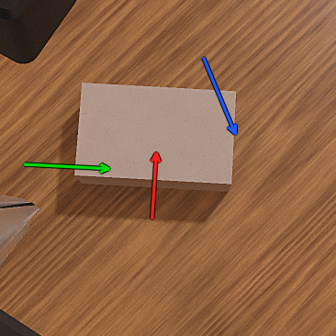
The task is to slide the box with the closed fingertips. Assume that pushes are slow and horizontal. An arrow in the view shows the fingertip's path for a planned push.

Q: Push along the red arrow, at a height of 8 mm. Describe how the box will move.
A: It slides along with almost no turn.
